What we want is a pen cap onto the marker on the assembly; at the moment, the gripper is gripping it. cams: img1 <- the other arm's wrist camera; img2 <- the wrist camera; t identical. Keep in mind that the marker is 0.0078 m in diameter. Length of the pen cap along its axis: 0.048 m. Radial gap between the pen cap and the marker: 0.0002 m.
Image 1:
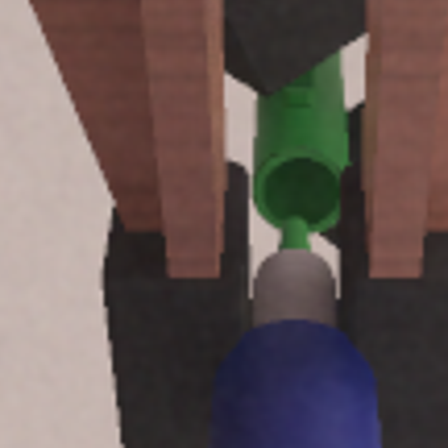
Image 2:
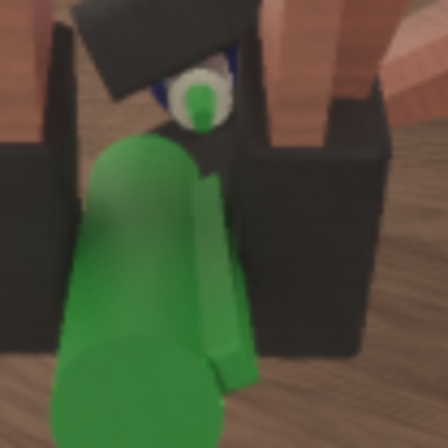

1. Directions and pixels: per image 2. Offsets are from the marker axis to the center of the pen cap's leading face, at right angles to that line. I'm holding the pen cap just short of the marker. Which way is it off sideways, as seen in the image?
Left.

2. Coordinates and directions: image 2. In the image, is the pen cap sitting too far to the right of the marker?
No

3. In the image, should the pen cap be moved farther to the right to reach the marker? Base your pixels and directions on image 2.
Yes

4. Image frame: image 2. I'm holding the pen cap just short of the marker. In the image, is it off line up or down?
down
